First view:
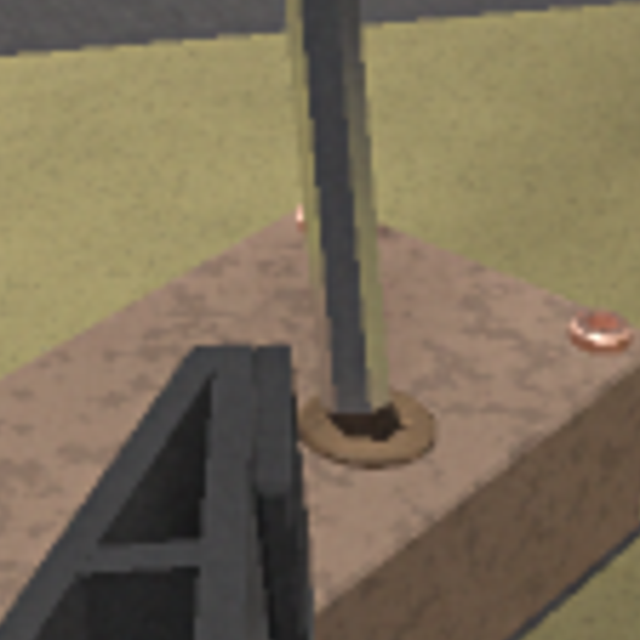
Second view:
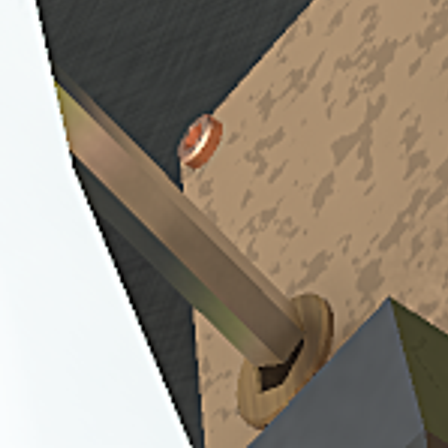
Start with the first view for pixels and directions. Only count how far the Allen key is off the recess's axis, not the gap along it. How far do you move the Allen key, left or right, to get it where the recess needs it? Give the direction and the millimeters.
1.2 mm right

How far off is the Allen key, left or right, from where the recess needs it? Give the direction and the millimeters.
1.2 mm left

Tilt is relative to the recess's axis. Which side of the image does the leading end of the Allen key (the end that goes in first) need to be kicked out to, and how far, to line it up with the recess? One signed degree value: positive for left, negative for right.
9°

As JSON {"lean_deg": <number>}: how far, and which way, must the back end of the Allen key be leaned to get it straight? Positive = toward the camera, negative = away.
{"lean_deg": 14}

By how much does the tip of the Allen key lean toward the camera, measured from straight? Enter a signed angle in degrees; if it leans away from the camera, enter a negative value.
14°
